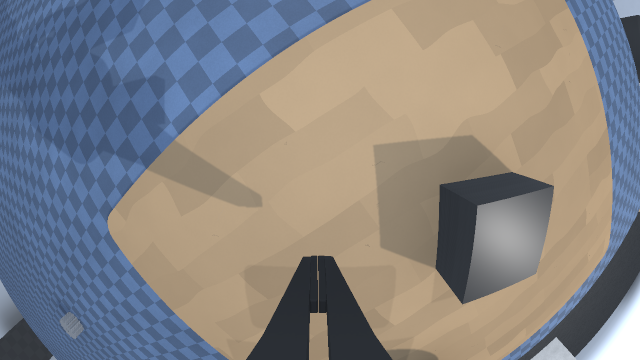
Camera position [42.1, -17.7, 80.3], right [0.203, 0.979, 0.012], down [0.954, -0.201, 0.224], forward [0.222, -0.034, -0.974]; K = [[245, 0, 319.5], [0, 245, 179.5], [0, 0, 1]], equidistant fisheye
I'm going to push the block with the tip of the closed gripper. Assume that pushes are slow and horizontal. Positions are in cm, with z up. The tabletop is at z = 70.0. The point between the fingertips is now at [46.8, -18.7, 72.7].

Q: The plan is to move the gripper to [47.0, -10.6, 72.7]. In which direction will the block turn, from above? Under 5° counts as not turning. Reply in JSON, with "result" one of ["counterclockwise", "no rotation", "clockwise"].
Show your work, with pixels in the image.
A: The push goes from [317, 261] to [504, 215].
In the image, it goes mostly right.
The center of mass is at [494, 232]. Projected to the push's height, it's at [506, 241].
The push's line passes above the center of mass.
Pushing right, above the center of mass, turns it clockwise.
Answer: {"result": "clockwise"}
